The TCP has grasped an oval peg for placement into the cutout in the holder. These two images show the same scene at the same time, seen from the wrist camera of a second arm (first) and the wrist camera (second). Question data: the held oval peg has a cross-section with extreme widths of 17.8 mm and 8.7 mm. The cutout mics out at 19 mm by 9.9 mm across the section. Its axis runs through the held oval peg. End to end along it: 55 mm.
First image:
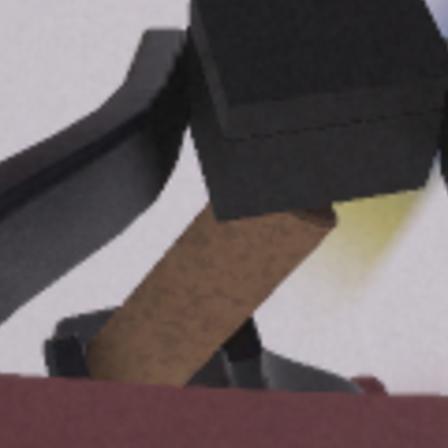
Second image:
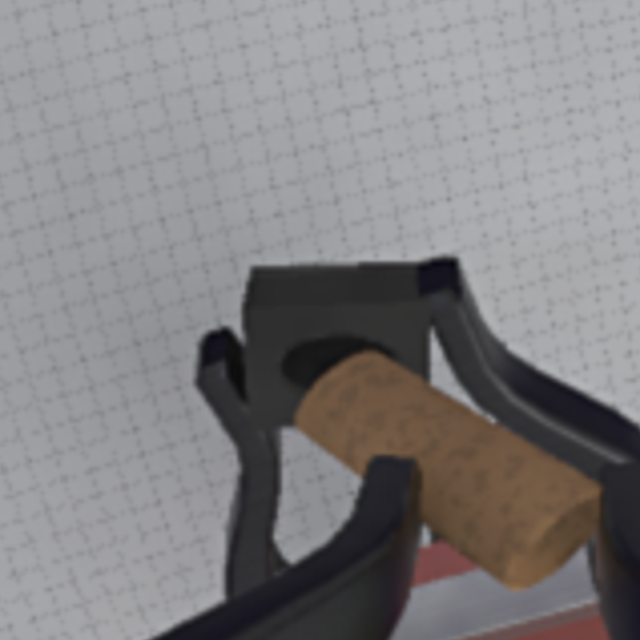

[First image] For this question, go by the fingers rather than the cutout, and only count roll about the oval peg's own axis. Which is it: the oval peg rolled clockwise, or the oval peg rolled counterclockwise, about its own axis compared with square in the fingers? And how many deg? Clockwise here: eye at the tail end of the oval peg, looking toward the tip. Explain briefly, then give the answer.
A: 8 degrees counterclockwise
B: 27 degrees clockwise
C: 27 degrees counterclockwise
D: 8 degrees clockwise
Across its tip, its midline runs from (250, 163) to (336, 216)
Square in the fingers, that would run from (251, 180) to (333, 199)
So it's rolled about 27° counterclockwise
=> C
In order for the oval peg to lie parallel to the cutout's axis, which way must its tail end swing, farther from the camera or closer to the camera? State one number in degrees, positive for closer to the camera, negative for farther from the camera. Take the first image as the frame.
-15
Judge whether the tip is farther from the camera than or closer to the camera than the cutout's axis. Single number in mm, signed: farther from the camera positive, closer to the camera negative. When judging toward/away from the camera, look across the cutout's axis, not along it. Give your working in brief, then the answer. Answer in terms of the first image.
The first image: tip at (293, 190), cutout at (302, 146)
The second image: tip at (337, 390), cutout at (337, 367)
Let g be the gap along the axis, d the offset away from the first image's camera, and s the offset to the right in the first image
s ≈ -0.1 mm
In the first image it looks 6.7 mm out along the axis: 0.64 g - 0.77 d = 6.7
In the second image it looks 0.0 mm across the axis (right is positive): -0.44 d - 0.9 s = 0.0
Solving: g = 10.7 mm, d = 0.2 mm
=> 0.2
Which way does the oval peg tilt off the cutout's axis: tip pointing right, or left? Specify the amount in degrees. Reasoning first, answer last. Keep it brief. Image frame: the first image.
Tip at (293, 190)
50 mm back along its center line: (135, 365)
If it were straight, that would be at (263, 352)
The difference has a component of 121.2 px left
At about 5.56 px/mm, that's 121.2 / 5.56 = 21.8 mm
Its tail end leans asin(21.8 / 50) = 26° that way, so its tip points right
=> 26 degrees right
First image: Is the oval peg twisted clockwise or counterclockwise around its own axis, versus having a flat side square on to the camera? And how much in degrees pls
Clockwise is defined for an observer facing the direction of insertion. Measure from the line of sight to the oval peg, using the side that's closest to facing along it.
19 degrees clockwise
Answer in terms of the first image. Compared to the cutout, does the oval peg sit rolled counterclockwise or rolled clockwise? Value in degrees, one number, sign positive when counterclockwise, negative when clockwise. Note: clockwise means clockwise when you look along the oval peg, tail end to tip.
28
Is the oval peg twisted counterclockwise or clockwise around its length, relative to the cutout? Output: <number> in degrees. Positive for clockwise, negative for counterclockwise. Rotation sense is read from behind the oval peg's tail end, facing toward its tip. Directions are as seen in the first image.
-28
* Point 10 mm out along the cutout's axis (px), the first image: (294, 188)
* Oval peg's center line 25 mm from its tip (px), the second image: (426, 450)
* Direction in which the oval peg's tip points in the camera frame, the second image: [-0.63, -0.35, 0.70]
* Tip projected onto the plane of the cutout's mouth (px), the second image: (337, 366)
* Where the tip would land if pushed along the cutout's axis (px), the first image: (301, 146)
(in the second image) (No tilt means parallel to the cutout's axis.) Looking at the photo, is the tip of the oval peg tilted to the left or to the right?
To the left.
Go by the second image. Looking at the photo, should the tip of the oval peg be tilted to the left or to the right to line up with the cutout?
To the right.
